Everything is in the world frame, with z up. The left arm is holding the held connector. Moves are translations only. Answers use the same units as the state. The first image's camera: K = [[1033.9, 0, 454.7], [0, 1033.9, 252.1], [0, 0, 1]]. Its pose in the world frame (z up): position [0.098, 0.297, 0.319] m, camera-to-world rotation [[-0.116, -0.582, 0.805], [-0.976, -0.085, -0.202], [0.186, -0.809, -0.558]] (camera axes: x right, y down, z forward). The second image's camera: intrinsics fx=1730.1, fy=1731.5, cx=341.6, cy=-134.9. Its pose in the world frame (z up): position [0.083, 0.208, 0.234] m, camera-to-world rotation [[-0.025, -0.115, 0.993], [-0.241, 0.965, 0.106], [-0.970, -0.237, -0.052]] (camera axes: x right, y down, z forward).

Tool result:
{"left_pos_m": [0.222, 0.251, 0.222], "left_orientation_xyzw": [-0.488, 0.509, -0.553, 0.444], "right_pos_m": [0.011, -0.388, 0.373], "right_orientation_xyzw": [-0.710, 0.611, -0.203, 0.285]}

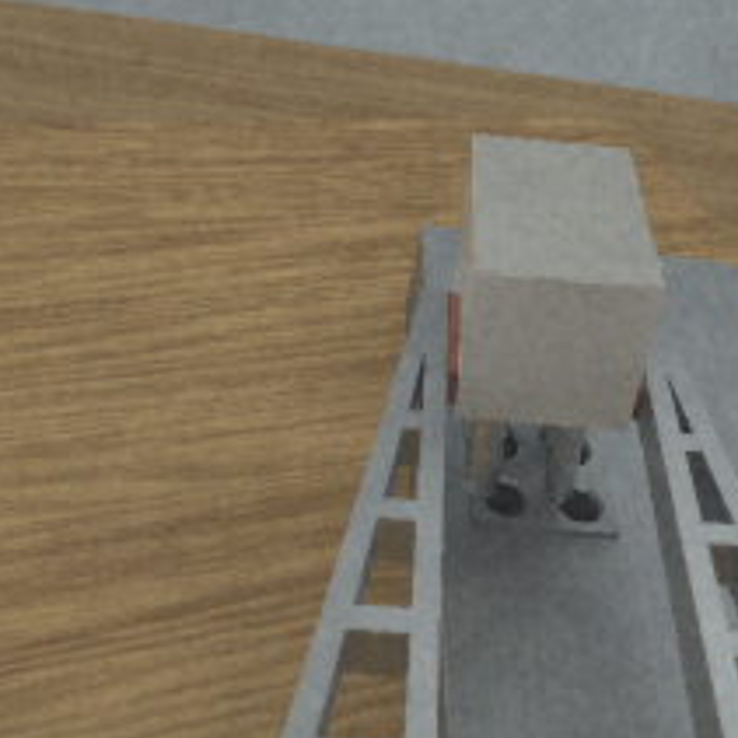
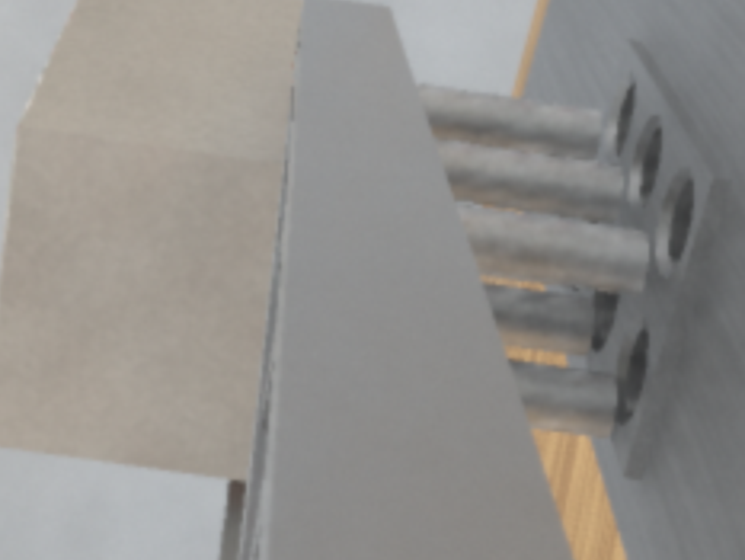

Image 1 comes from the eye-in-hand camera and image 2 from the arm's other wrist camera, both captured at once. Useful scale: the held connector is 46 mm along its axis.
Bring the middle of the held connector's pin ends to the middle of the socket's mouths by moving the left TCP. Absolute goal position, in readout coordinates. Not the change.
[0.221, 0.248, 0.221]
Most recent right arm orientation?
[-0.710, 0.611, -0.203, 0.285]
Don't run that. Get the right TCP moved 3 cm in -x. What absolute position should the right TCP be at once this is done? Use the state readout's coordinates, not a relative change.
[-0.019, -0.388, 0.373]
